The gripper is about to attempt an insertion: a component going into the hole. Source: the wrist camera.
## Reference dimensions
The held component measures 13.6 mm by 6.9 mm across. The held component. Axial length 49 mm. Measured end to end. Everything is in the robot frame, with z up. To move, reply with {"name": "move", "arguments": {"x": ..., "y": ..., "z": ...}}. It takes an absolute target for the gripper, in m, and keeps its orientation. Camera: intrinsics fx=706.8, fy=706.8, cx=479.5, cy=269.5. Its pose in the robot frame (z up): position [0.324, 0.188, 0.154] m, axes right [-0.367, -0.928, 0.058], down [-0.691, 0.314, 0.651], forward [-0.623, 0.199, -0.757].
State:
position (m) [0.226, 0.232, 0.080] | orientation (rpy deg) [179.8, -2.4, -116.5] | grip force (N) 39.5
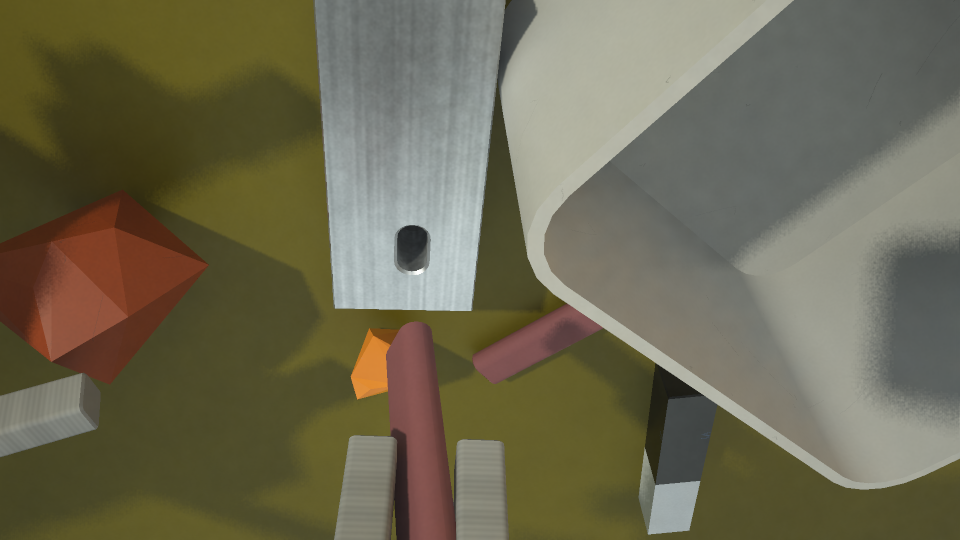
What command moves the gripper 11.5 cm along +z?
{"name": "move", "arguments": {"x": 0.226, "y": 0.232, "z": 0.195}}
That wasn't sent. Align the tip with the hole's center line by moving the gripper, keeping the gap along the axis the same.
{"name": "move", "arguments": {"x": 0.229, "y": 0.230, "z": 0.080}}
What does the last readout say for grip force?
39.5 N
